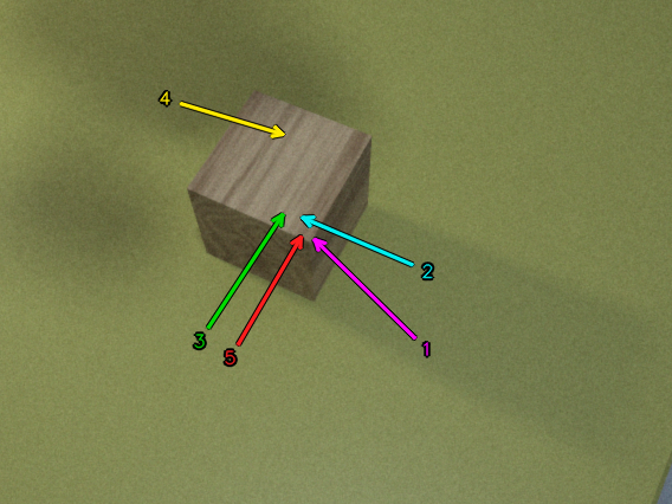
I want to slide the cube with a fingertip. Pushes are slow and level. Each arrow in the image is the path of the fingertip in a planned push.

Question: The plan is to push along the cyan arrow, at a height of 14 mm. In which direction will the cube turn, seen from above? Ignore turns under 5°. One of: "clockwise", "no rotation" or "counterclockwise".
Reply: no rotation
